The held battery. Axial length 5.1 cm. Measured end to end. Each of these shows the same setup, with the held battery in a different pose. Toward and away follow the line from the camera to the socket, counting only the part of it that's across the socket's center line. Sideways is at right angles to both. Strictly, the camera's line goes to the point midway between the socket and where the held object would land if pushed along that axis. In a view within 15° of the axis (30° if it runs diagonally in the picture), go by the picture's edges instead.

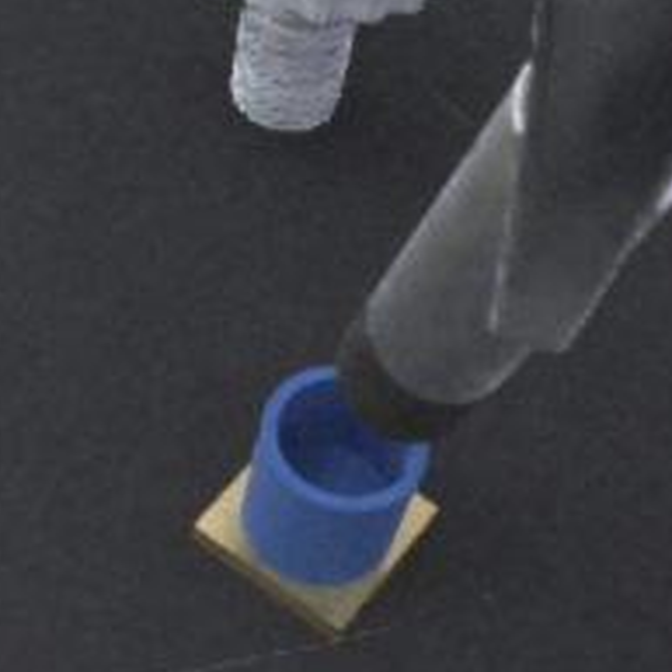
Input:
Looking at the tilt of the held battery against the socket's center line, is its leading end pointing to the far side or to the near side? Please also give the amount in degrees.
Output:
far side, 12°
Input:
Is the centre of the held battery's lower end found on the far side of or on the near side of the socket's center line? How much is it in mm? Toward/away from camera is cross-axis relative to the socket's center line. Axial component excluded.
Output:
0 mm
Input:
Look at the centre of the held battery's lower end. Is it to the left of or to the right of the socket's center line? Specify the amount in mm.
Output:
right, 4 mm
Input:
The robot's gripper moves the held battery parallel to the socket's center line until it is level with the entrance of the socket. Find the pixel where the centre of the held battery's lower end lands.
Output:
[377, 450]

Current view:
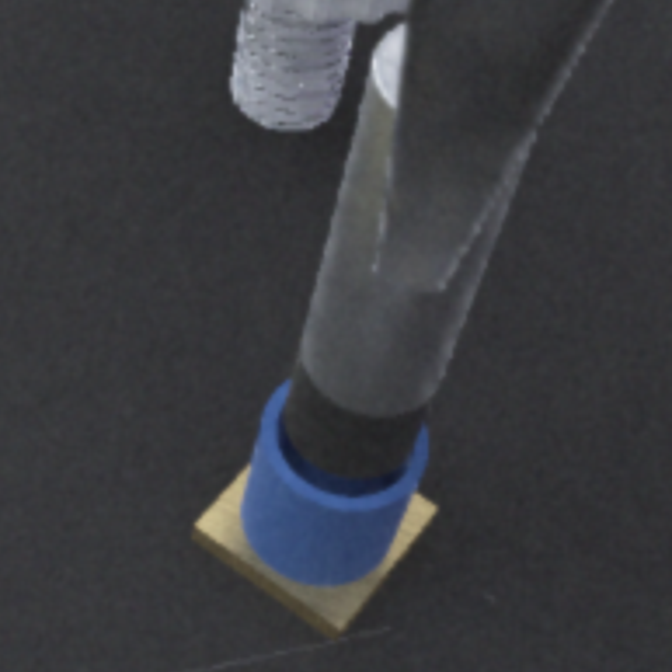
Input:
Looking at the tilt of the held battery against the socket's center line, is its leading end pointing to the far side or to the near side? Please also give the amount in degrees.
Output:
0°
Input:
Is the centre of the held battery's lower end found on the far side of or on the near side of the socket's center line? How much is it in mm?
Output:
0 mm
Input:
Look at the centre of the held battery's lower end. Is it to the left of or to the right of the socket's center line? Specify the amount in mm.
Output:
0 mm
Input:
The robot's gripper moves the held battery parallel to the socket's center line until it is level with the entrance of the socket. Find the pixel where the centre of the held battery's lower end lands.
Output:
[345, 436]

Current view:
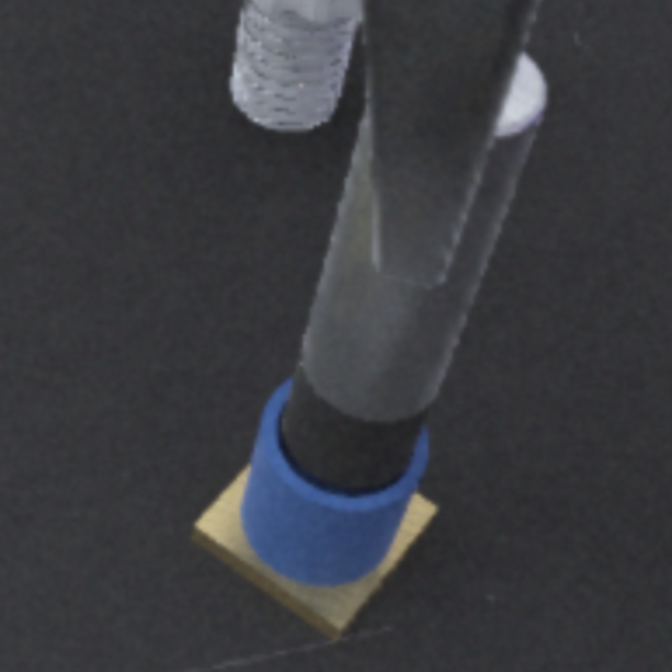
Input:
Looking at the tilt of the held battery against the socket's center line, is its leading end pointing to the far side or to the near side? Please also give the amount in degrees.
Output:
near side, 3°
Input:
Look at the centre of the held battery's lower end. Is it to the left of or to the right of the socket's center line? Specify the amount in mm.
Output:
0 mm
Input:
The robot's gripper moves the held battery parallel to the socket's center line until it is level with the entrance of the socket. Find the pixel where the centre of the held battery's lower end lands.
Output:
[347, 436]
